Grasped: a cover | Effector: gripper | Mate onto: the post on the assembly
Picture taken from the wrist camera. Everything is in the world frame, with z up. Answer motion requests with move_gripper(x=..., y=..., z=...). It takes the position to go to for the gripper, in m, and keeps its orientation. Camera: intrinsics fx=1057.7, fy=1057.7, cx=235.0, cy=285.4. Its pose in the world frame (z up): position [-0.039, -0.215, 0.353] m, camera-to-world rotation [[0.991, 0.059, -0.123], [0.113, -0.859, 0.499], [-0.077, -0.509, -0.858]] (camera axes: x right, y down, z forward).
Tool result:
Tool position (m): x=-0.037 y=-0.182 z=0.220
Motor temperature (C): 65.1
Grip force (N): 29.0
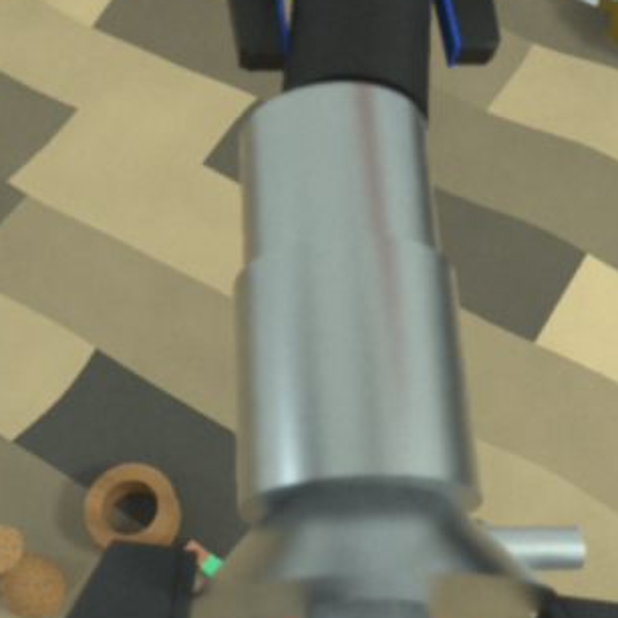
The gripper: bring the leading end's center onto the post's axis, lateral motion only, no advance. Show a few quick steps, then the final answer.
Now at x=-0.037 y=-0.182 z=0.220
Move by x=0.003 y=0.000 z=-0.004
x: -0.037 + 0.003 = -0.034
y: -0.182 + 0.000 = -0.182
z: 0.220 - 0.004 = 0.216
=> move_gripper(x=-0.034, y=-0.182, z=0.216)
